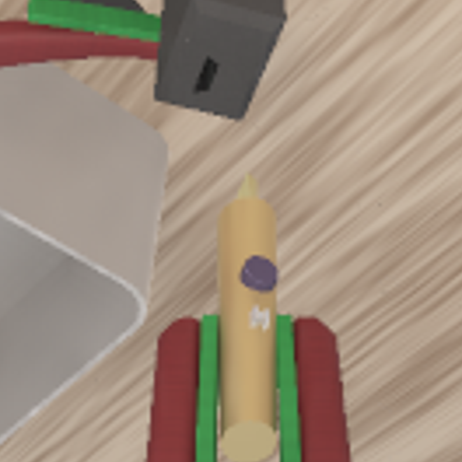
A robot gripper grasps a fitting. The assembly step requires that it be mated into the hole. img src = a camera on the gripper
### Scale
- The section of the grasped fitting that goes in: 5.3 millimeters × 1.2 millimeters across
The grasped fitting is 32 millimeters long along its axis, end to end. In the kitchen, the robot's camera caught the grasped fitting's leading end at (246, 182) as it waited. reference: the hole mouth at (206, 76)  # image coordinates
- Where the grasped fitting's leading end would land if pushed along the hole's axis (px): (243, 107)
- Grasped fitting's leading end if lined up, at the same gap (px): (205, 149)

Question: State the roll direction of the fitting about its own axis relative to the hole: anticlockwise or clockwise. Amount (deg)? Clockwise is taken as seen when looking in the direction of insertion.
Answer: 2° clockwise

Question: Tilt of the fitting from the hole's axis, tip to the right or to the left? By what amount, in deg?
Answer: 1° right

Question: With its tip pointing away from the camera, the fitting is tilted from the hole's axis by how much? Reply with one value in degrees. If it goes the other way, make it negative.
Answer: 5

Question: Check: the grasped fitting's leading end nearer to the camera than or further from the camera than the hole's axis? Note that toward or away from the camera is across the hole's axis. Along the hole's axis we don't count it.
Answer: Further
